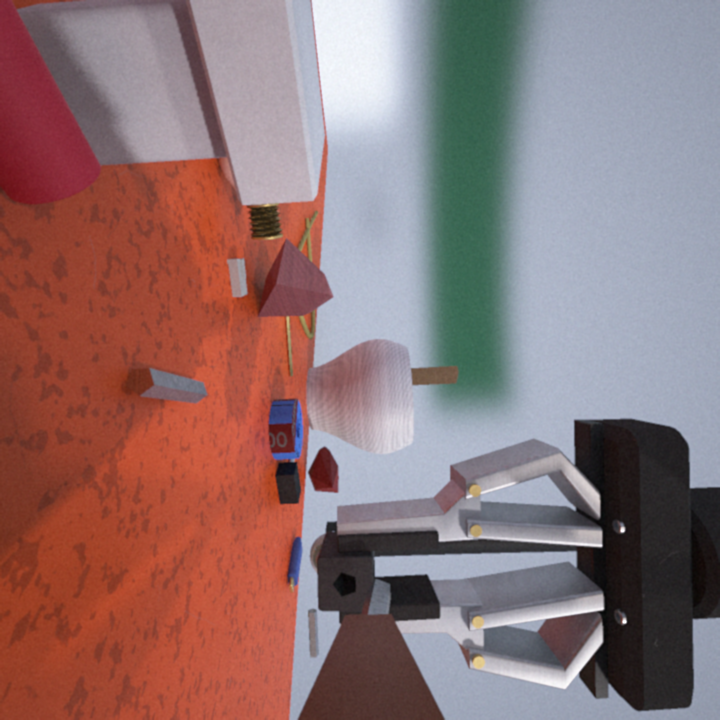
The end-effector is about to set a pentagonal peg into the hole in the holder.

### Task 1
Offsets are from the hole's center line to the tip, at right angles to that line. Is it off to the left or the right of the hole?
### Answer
right

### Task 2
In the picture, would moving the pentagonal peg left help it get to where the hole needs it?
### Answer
Yes

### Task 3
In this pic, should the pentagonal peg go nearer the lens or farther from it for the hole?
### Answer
Farther

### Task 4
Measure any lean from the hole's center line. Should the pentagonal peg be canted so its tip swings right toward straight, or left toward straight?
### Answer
Left

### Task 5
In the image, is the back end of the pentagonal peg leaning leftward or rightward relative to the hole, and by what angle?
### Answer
Leftward, 6°
